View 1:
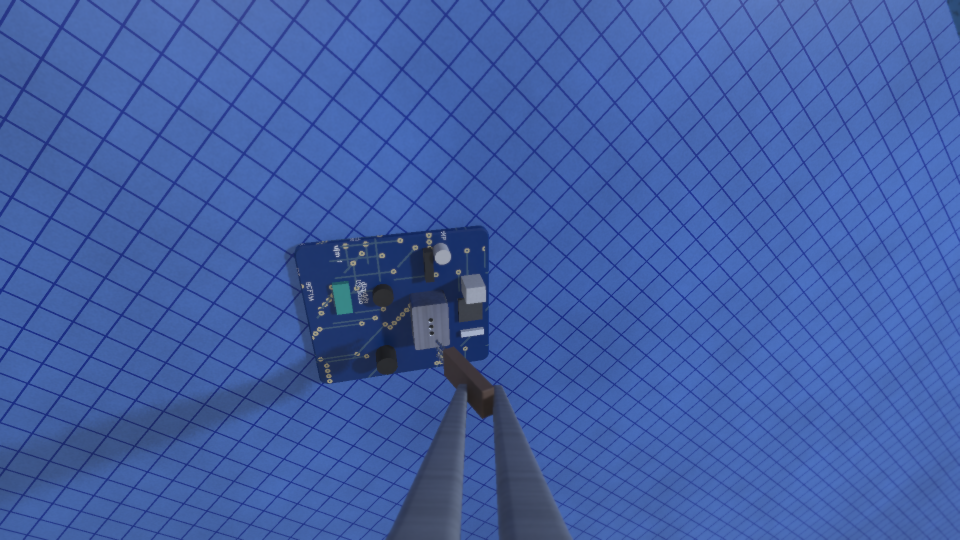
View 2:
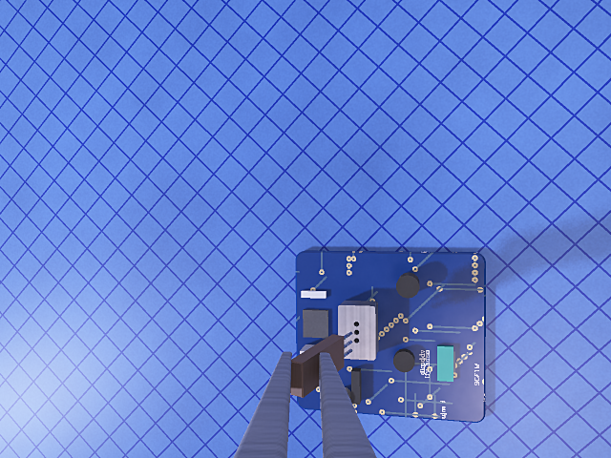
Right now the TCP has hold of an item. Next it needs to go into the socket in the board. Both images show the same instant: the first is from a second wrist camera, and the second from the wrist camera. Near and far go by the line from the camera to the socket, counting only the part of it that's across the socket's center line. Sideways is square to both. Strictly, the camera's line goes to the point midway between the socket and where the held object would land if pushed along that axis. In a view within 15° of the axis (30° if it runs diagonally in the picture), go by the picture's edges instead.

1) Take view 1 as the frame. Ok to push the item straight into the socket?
No. Swing the item's tail end 17° left, pivoting on its tip. Then guide it straight in.
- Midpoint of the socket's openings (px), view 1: (431, 327)
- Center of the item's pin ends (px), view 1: (437, 348)
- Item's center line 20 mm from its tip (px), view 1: (468, 382)
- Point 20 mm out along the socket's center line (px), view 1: (441, 365)
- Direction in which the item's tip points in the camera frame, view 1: [-0.50, -0.34, 0.80]
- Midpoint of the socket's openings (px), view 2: (356, 332)
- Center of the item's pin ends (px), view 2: (351, 341)
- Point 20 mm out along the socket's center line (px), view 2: (346, 349)
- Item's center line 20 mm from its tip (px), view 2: (317, 364)
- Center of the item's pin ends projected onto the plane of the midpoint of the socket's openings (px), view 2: (356, 332)
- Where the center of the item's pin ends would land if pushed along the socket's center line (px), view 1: (431, 326)
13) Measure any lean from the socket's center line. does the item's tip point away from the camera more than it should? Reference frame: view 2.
no
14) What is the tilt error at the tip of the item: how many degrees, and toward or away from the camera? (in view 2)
12° toward the camera
